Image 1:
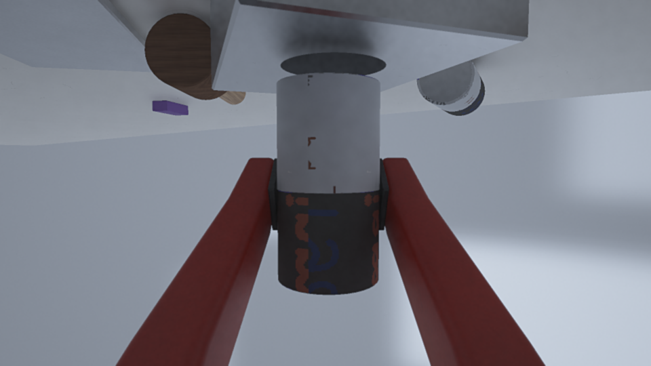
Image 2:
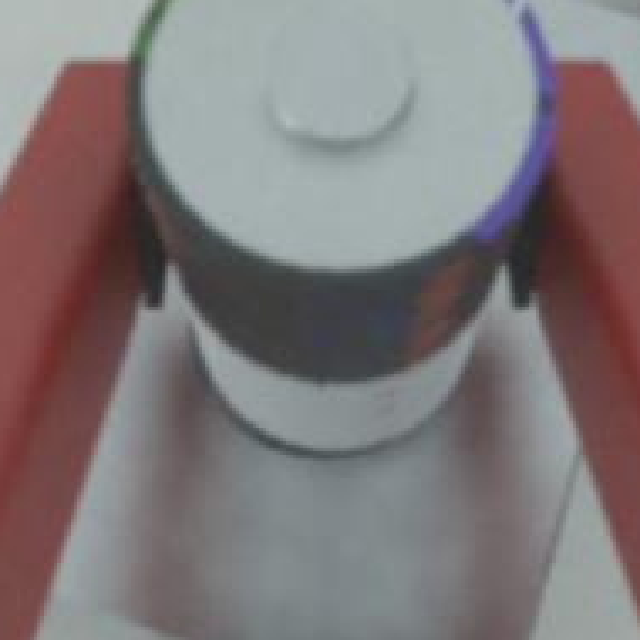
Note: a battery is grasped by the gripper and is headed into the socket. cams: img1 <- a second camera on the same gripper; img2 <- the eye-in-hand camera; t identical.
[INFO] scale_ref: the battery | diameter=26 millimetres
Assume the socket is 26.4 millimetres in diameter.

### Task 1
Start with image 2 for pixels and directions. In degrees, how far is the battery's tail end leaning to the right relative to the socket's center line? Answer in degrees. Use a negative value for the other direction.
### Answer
0
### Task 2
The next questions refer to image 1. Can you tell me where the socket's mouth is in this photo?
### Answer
(333, 67)
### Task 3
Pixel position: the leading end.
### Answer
(328, 83)
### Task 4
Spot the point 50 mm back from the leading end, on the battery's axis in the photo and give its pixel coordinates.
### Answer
(328, 278)
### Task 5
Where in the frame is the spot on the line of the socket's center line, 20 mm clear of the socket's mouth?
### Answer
(333, 146)
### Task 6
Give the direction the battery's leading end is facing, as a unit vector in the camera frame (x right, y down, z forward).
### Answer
[0.00, -1.00, -0.06]
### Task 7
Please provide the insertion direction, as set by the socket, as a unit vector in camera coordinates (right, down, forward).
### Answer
[0.00, -1.00, -0.06]
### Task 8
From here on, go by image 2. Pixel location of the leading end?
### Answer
(335, 312)
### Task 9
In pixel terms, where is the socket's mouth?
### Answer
(322, 322)
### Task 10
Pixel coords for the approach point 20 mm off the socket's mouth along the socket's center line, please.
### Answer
(321, 258)
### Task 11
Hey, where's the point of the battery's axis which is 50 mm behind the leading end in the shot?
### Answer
(339, 82)
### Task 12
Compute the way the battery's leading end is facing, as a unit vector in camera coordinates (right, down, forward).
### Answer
[0.00, 0.39, 0.92]
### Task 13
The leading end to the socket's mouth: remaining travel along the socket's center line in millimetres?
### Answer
4.1 mm
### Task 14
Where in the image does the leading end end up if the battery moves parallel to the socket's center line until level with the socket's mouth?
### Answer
(335, 324)
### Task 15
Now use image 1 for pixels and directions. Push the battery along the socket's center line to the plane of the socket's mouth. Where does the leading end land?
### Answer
(328, 66)
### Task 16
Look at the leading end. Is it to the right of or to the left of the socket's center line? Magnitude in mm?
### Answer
left, 1.2 mm
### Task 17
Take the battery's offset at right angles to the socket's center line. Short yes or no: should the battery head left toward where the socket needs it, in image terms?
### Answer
No
